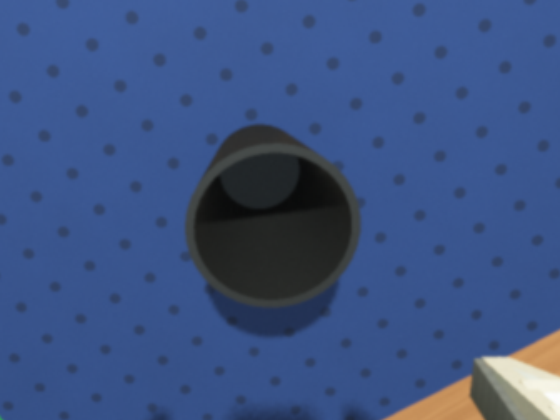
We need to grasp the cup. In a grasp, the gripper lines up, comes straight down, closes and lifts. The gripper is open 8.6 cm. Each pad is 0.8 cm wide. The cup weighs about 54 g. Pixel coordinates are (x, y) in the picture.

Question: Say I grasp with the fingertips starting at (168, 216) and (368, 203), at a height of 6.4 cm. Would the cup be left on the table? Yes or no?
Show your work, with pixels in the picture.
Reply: Way in: clear.
The fingers overlap it by 2.1 cm from their tips.
Width at the pads: 6.8 cm
Once gripped, the pads press on it head-on.
Weight: about 54 g
Center of mass: (264, 193), 0.3 cm horizontally from the middle of where it's gripped
The pads can hold that.
Answer: No
